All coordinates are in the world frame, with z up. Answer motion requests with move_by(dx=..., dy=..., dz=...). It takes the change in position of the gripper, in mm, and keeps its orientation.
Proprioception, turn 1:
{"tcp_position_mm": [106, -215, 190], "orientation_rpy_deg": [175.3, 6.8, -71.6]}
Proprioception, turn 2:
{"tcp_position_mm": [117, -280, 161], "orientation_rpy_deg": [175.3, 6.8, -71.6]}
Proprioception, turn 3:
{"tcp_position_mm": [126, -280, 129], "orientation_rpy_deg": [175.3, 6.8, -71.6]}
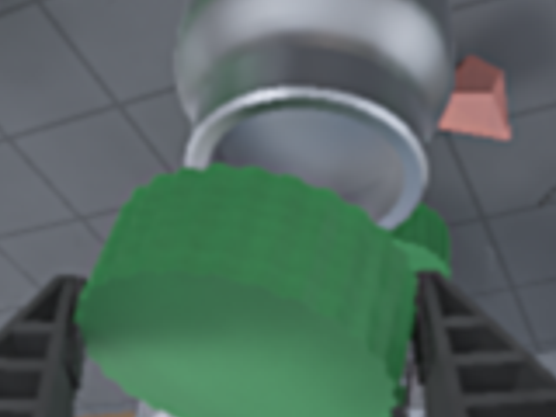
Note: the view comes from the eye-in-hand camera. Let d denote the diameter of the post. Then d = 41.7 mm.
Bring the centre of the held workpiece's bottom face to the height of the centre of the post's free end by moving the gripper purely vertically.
move_by(dx=0, dy=0, dz=-22)
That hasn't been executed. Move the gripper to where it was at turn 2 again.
move_by(dx=-9, dy=0, dz=32)
